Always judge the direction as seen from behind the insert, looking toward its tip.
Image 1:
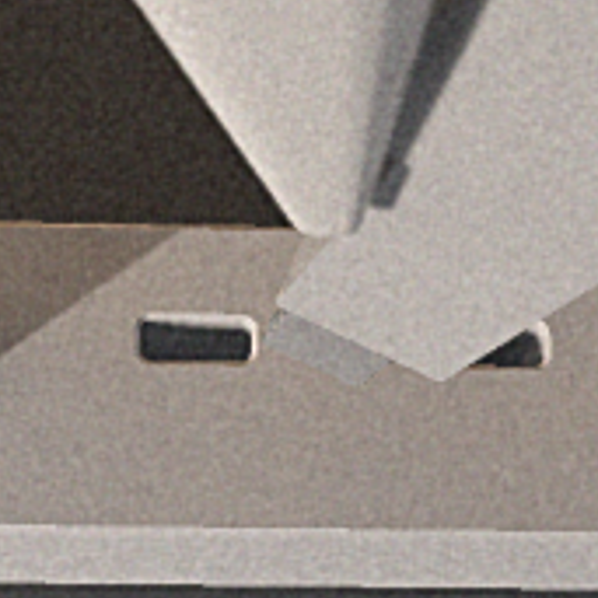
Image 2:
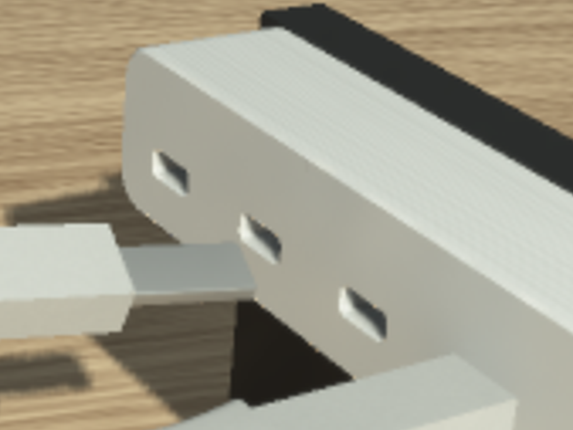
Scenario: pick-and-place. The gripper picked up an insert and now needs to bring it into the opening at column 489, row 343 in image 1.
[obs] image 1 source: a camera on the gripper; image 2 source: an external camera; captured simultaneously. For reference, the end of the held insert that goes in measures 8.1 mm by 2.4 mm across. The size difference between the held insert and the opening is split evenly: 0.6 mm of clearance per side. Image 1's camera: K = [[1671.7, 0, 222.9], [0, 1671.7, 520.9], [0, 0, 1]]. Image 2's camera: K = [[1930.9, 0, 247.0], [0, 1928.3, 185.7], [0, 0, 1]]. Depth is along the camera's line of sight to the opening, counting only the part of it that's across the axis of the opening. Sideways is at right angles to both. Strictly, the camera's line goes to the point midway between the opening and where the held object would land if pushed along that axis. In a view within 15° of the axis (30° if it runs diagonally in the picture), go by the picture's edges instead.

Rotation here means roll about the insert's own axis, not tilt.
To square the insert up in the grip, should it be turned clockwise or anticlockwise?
Anticlockwise

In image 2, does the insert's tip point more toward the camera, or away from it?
Away

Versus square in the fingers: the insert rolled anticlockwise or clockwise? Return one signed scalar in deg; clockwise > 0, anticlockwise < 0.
23
